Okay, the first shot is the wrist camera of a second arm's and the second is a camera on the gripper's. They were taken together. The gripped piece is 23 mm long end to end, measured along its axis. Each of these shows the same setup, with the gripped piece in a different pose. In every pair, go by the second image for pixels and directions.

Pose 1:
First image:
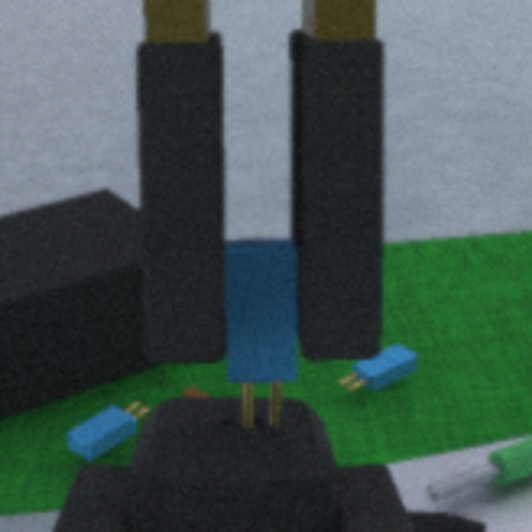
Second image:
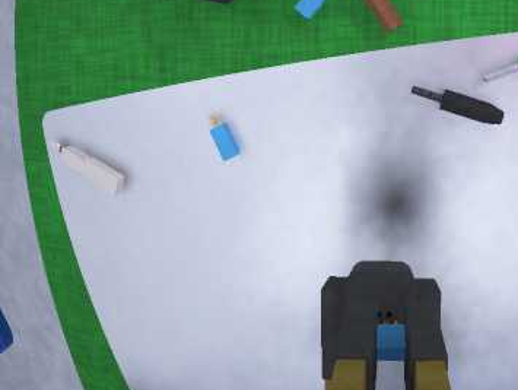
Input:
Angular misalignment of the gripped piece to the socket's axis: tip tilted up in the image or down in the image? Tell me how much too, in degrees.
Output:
up, 8.8°
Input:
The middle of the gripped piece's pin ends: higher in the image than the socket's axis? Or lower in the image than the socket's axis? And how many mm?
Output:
lower, 2.5 mm
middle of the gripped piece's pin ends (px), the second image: (391, 322)

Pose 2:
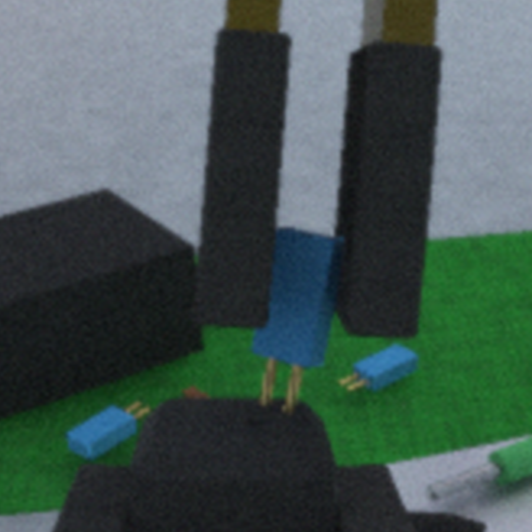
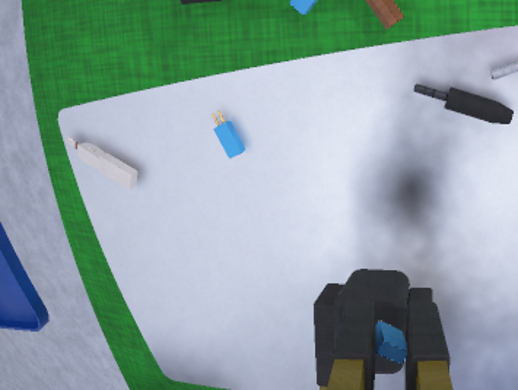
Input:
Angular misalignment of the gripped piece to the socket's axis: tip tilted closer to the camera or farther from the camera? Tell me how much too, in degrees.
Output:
farther, 3.4°
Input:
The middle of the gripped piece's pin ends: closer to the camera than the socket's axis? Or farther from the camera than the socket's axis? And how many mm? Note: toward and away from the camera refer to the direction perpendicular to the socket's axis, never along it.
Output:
closer, 5.3 mm
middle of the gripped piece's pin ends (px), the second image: (384, 323)

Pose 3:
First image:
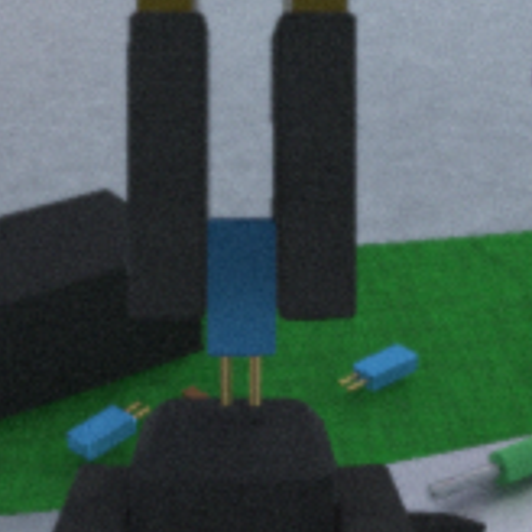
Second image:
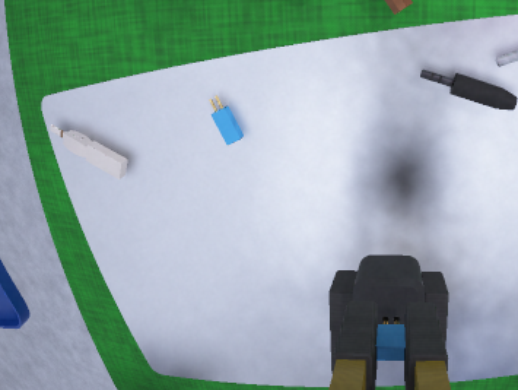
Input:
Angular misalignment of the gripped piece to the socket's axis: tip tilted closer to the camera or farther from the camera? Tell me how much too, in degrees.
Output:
0.0°
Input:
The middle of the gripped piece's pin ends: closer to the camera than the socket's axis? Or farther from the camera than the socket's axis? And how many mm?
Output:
0.0 mm
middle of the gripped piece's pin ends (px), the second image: (391, 322)

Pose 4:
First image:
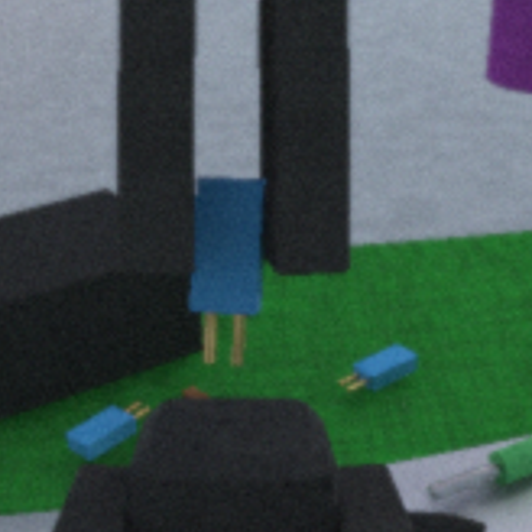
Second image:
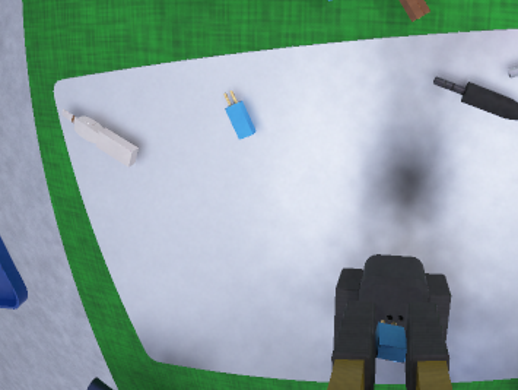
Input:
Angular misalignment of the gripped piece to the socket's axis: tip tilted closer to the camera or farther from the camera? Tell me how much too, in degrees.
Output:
farther, 0.5°
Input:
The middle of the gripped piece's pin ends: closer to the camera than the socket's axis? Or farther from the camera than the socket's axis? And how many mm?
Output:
closer, 1.4 mm
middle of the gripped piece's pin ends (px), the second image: (388, 322)

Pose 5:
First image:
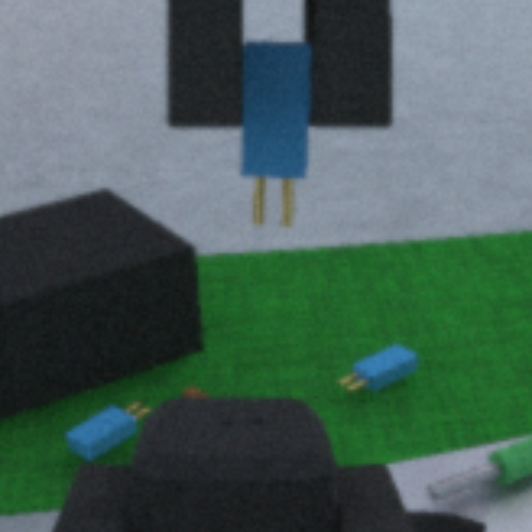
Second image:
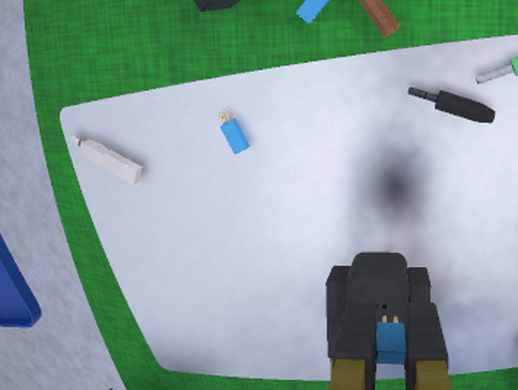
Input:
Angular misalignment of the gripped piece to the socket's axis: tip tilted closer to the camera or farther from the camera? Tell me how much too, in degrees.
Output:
closer, 8.9°
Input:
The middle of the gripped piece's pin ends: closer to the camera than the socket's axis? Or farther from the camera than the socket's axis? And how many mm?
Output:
closer, 5.2 mm
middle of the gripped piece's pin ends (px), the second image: (390, 317)
